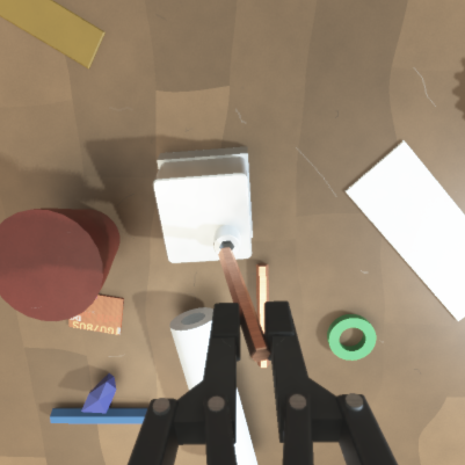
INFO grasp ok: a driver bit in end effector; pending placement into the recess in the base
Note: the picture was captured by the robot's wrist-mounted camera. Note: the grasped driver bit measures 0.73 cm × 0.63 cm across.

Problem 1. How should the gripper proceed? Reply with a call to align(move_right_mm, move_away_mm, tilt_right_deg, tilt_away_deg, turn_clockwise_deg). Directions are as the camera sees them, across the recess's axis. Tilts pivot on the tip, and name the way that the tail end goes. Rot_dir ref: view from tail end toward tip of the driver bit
align(0.6, -0.2, -12, 2, -2)
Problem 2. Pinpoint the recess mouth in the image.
[226, 246]
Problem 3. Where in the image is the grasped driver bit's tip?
[225, 252]
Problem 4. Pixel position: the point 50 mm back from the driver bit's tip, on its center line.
[250, 324]
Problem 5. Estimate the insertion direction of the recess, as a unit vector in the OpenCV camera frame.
[0.01, -0.53, 0.85]
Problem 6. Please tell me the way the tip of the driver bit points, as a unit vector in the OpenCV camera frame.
[-0.19, -0.50, 0.84]
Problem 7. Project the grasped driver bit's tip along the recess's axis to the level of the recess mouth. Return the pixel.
[225, 247]
